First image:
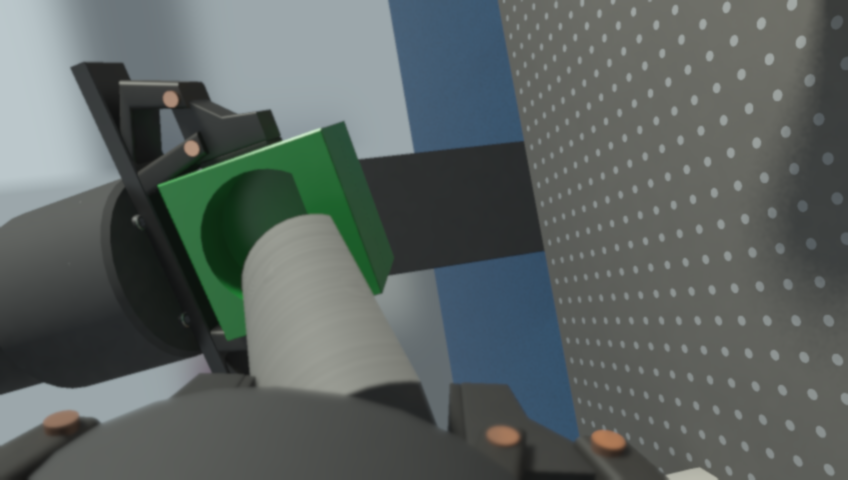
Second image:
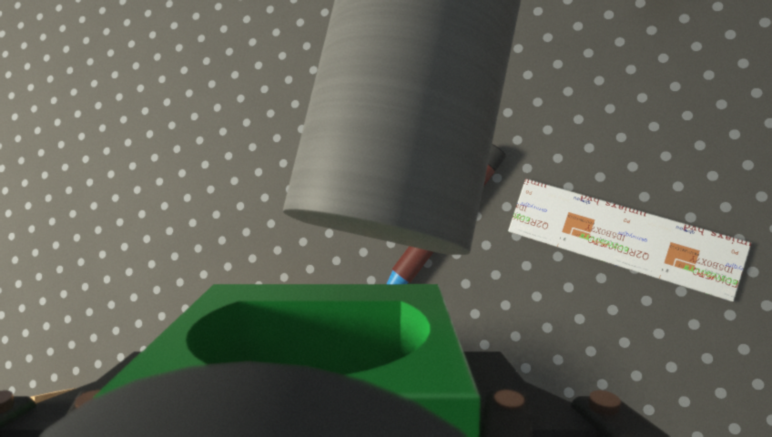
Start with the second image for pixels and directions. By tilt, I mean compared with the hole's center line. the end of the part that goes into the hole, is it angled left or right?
left
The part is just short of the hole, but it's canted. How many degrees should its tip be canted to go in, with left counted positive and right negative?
-14°
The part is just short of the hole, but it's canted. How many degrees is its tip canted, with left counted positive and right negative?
+14°
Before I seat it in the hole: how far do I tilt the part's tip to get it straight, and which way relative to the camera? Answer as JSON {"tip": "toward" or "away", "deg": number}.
{"tip": "away", "deg": 17}
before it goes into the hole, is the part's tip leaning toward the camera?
yes
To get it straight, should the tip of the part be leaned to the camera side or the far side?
Lean it 17° to the far side.
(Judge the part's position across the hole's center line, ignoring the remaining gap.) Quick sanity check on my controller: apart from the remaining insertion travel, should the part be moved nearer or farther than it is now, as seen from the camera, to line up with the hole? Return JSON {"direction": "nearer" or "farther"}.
{"direction": "nearer"}
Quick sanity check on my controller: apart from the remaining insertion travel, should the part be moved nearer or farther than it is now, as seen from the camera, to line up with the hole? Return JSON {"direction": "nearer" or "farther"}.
{"direction": "nearer"}
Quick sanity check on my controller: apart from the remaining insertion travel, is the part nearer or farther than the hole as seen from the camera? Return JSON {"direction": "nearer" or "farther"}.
{"direction": "farther"}
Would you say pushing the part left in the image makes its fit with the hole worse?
No
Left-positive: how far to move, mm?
12.5 mm
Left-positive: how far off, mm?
-12.5 mm
